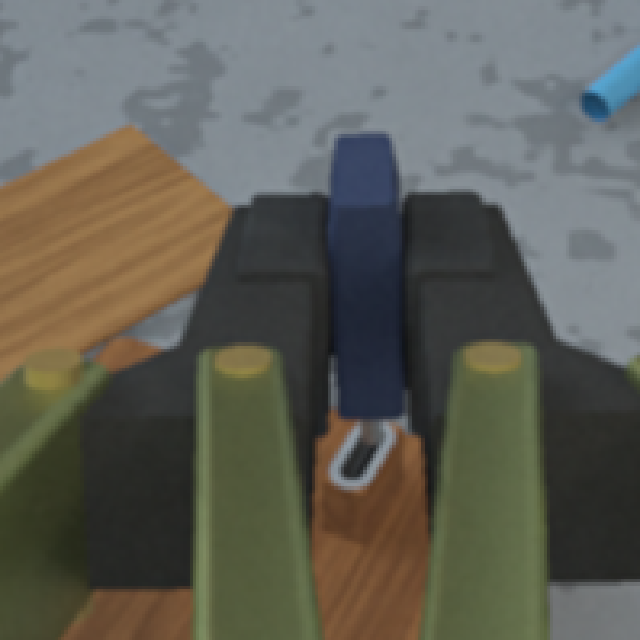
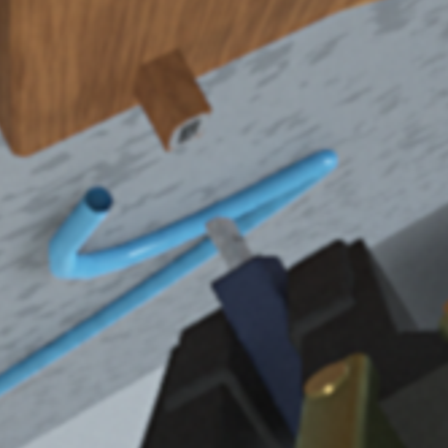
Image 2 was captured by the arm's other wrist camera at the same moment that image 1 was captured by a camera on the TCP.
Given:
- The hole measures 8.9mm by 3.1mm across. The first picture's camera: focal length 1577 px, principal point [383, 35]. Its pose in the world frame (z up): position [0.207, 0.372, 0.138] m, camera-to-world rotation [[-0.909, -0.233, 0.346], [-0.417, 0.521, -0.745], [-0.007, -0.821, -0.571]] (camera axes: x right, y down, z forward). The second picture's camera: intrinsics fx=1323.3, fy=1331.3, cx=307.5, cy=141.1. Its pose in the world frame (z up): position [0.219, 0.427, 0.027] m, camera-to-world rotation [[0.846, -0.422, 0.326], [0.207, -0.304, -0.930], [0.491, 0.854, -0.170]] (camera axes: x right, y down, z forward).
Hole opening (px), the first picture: [362, 453]
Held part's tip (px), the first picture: [372, 417]
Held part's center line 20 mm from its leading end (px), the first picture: [367, 288]
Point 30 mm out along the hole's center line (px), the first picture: [358, 271]
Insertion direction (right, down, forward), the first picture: [0.01, 0.82, 0.57]
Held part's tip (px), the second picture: [217, 221]
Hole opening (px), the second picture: [188, 131]
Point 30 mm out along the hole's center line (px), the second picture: [298, 328]
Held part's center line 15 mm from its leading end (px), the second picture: [275, 323]
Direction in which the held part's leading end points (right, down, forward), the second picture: [-0.50, -0.85, 0.17]
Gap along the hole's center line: 13.4 mm
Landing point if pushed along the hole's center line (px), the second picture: [168, 131]
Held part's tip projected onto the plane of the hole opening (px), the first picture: [373, 494]
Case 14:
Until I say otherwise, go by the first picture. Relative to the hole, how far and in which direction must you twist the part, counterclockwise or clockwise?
Twist it 25.5° clockwise.
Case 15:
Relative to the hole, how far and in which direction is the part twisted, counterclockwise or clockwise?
It's twisted 25.5° counterclockwise.
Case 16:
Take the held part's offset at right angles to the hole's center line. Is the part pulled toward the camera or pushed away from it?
pulled
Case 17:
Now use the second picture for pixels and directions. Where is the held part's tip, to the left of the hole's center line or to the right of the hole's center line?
Left
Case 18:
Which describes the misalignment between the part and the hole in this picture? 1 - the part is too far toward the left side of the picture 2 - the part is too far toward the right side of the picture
1
